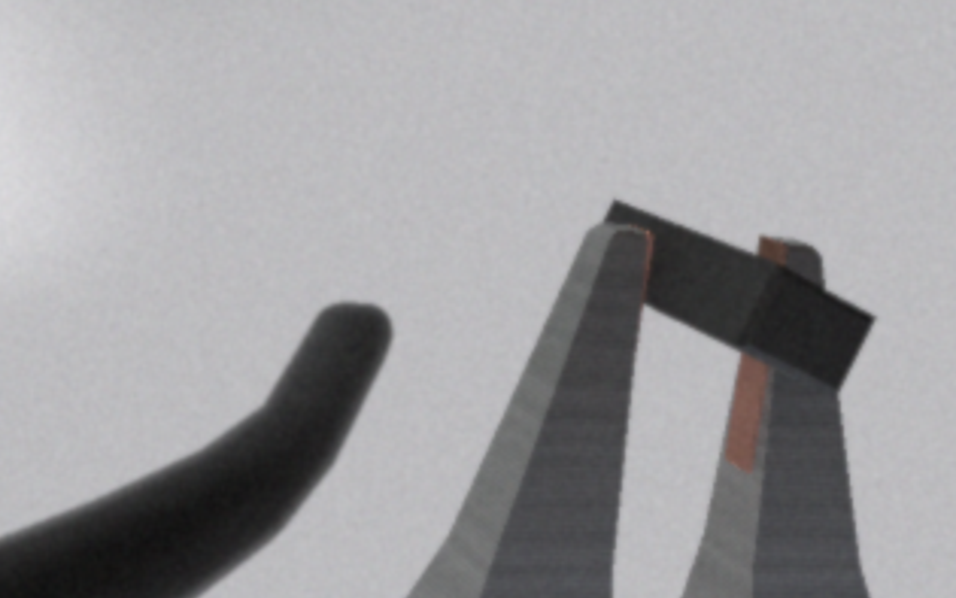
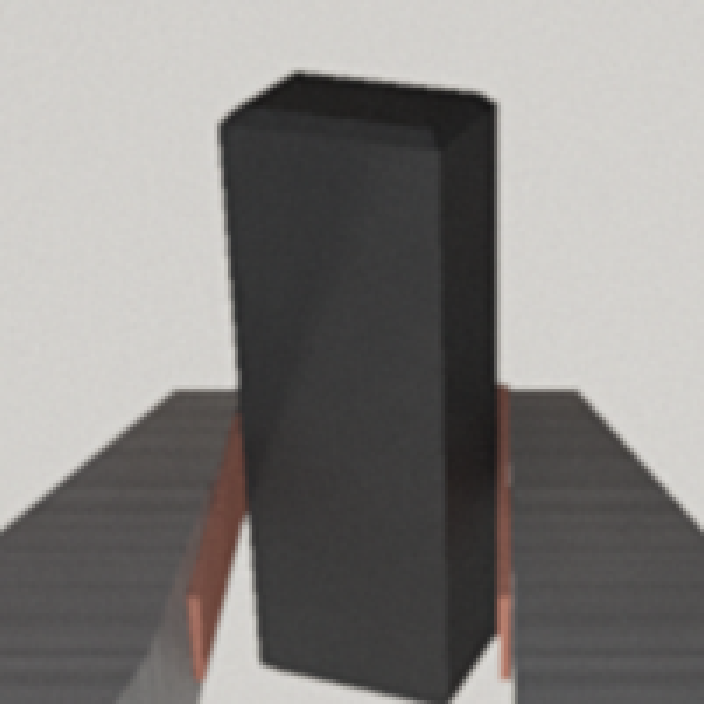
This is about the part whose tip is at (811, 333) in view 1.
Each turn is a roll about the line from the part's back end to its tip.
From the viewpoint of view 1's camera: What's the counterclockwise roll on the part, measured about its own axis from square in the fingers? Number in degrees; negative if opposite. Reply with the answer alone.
-21

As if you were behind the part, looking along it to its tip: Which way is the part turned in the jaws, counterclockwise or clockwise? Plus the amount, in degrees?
21° counterclockwise

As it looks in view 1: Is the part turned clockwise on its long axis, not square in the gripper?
yes

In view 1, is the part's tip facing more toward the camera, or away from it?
toward
